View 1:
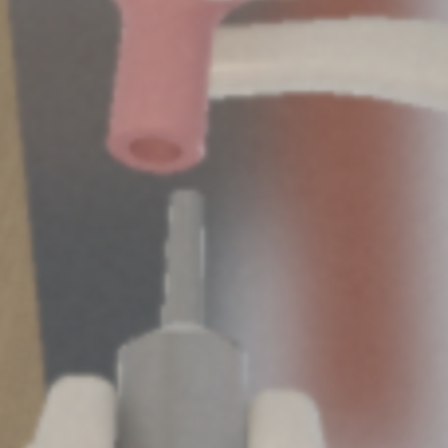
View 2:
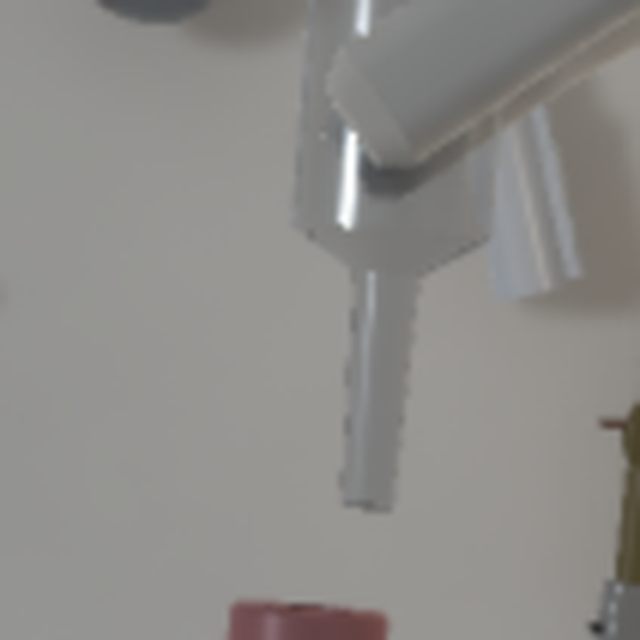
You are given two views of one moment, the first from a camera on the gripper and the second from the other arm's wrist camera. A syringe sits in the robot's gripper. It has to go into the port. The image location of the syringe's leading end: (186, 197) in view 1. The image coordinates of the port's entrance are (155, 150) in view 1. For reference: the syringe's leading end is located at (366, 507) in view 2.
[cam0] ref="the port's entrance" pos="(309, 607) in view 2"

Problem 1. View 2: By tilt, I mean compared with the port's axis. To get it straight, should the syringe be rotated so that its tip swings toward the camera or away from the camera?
Toward the camera
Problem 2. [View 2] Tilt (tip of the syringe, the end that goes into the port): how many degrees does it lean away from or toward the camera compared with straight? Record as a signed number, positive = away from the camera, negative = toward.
4°
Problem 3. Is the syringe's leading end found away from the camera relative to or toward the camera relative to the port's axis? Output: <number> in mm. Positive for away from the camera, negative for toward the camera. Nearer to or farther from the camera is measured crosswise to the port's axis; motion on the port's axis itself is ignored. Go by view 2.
-4.6
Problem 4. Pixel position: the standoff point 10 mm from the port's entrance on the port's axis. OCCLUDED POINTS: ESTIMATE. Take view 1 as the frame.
(147, 221)
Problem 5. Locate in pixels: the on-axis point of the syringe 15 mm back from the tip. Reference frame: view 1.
(184, 311)
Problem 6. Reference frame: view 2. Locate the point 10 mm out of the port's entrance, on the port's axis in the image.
(319, 478)
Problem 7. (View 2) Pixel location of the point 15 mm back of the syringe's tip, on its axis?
(384, 306)
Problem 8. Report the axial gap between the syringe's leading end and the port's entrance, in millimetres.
8.1
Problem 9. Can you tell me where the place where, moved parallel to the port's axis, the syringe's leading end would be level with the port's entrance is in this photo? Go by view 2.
(358, 614)
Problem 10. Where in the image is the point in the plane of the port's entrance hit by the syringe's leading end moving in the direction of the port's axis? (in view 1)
(192, 140)
